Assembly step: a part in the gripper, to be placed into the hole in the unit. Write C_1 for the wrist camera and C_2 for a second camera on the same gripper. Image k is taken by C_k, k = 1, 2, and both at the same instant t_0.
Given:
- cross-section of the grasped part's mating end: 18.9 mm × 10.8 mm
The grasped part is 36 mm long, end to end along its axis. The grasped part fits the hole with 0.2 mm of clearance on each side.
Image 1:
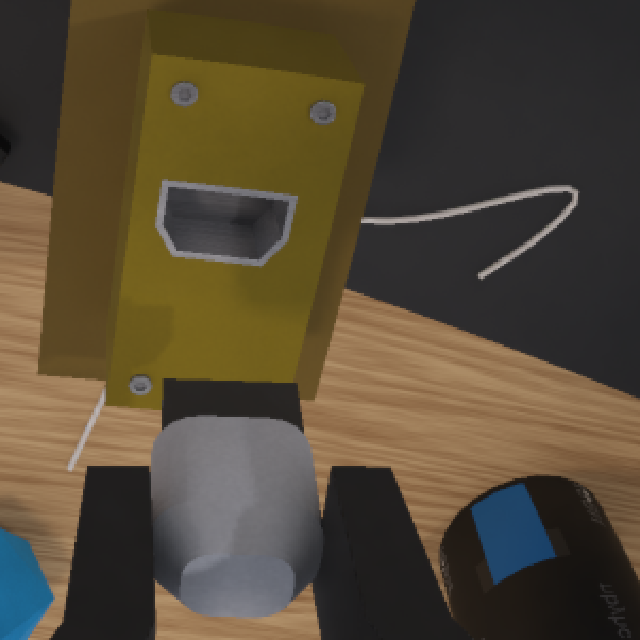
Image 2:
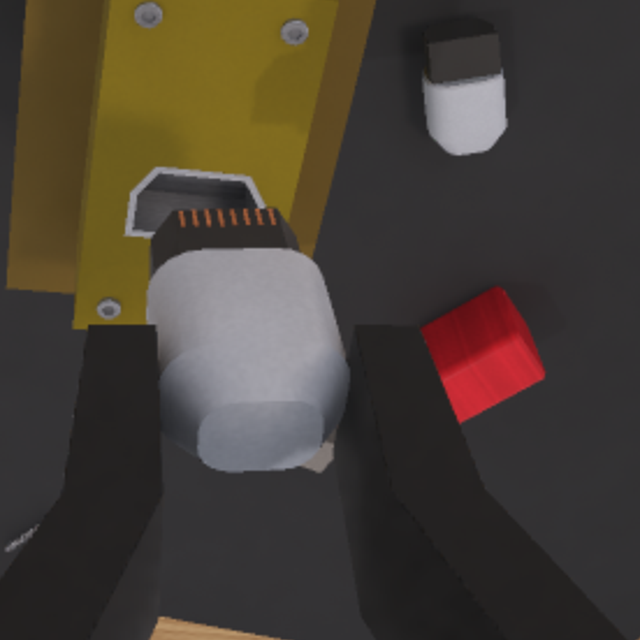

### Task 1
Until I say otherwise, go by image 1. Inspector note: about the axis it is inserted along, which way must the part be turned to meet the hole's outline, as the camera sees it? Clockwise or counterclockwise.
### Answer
clockwise

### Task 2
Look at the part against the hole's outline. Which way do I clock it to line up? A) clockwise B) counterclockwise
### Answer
A

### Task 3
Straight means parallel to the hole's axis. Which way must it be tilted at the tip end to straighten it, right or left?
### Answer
left

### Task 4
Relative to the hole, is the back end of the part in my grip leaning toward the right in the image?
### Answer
No

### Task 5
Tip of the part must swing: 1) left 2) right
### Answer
1

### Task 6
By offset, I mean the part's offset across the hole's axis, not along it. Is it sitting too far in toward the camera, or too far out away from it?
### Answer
Too far out away from it

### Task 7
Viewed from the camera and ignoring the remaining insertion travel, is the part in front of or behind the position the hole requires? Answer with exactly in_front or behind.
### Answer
behind

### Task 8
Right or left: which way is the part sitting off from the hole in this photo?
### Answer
left

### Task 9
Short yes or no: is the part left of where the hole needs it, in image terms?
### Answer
Yes
